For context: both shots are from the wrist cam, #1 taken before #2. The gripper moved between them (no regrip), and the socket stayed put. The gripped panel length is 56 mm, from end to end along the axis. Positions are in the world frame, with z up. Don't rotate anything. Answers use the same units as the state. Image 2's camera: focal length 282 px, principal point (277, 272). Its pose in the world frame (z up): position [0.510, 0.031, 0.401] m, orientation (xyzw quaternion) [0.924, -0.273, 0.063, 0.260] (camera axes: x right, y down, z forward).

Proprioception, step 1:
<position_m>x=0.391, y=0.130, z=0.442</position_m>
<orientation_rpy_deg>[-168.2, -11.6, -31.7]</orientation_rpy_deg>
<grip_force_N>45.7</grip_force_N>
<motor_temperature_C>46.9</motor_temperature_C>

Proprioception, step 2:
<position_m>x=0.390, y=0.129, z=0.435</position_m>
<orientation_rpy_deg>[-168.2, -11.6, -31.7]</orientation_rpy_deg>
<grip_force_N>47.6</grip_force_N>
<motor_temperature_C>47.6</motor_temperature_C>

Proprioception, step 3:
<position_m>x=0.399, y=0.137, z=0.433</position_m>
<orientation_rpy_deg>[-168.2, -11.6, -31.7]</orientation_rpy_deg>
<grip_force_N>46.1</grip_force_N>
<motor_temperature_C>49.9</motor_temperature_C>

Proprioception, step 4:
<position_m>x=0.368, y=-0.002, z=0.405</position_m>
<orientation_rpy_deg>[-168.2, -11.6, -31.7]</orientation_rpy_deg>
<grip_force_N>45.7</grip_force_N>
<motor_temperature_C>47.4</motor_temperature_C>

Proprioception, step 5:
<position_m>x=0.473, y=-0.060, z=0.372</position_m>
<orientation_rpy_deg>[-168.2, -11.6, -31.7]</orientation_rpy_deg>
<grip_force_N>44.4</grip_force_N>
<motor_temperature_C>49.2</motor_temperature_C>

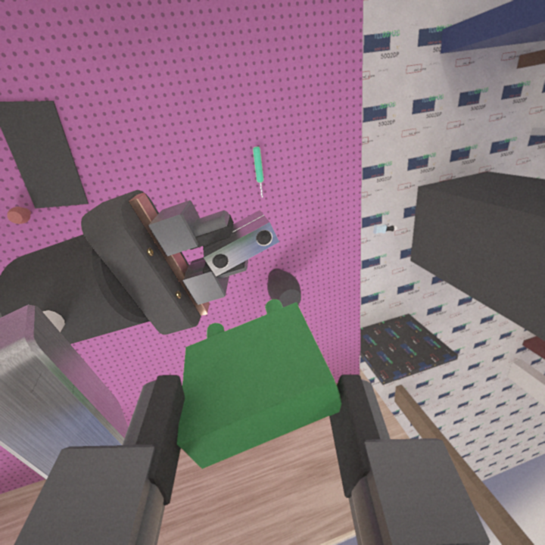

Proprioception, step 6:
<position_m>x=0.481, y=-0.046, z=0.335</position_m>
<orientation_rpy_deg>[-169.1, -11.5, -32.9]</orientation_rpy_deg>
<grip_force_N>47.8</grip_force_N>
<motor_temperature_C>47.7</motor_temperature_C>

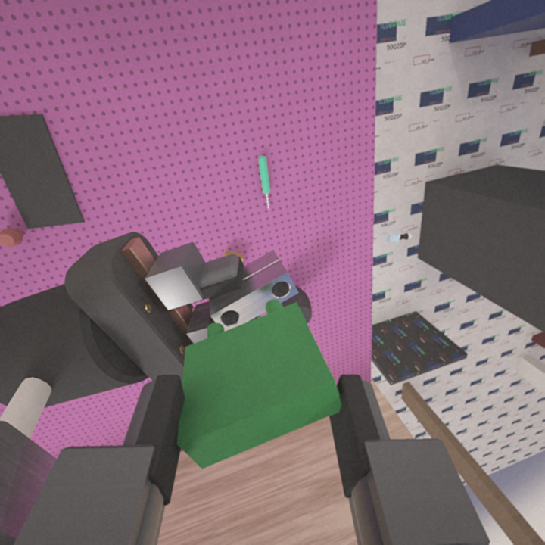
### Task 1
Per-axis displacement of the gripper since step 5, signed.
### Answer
x=0.008, y=0.014, z=-0.037

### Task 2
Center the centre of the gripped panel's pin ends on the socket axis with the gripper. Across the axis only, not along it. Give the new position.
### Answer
x=0.488, y=-0.049, z=0.335
